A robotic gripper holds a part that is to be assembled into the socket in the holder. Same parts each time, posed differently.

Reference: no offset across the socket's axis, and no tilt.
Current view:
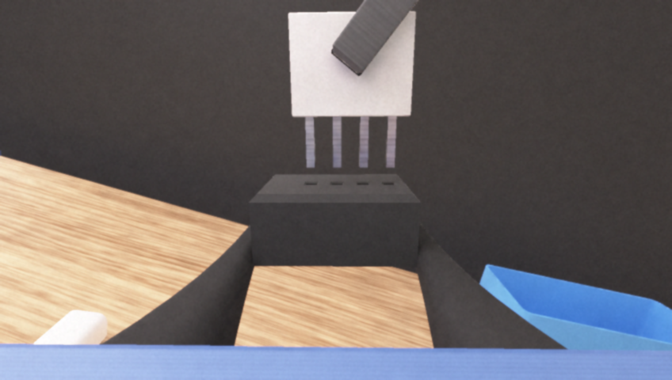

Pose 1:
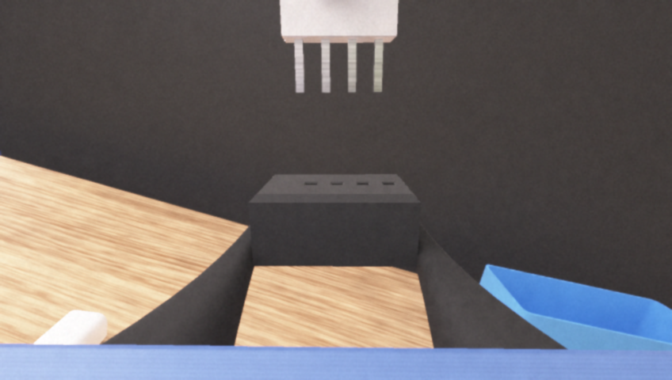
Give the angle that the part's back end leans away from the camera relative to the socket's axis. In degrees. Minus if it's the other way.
0.0
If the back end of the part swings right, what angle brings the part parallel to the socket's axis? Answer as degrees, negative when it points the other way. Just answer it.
0.0
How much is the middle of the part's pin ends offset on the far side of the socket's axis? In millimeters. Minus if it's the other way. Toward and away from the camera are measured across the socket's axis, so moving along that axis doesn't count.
7.7
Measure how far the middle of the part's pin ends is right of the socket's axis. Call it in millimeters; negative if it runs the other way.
-3.6

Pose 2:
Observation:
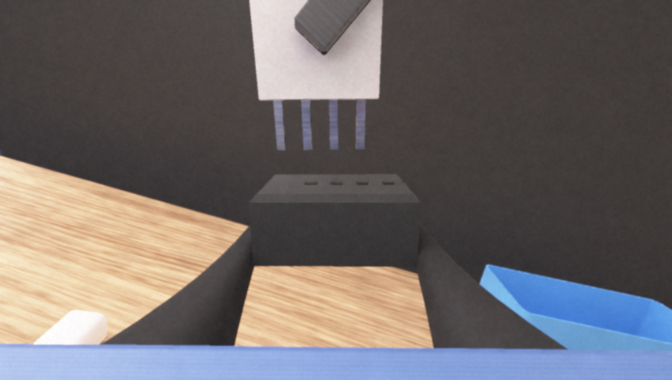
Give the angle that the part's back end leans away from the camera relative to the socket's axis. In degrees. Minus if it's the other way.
-7.8
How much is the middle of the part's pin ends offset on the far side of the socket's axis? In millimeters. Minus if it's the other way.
1.8
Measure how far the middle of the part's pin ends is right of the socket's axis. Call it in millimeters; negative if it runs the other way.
-9.0

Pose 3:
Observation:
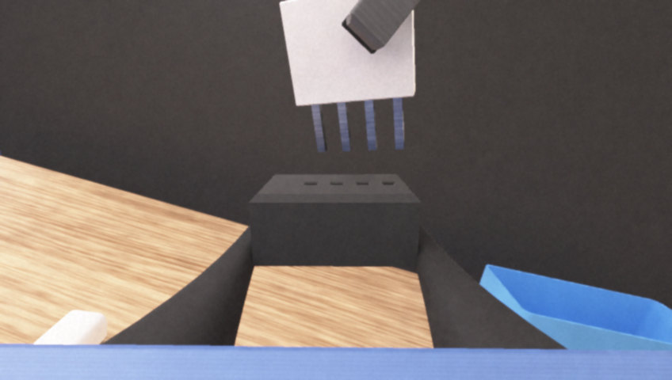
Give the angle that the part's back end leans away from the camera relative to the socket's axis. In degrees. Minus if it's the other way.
-9.2
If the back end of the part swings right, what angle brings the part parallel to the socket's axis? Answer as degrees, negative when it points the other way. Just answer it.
6.0
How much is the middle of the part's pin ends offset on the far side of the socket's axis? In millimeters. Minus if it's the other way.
1.7
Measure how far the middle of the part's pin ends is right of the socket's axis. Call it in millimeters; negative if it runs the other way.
2.9

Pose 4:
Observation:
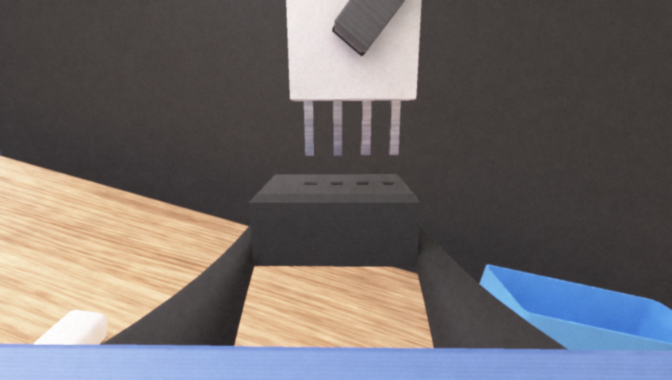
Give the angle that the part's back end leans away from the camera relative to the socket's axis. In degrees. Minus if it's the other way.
0.0
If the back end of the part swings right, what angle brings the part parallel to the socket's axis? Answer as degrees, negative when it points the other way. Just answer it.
0.0
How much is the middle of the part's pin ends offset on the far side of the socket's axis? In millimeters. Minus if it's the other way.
-4.6
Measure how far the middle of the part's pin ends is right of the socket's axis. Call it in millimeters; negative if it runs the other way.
0.4
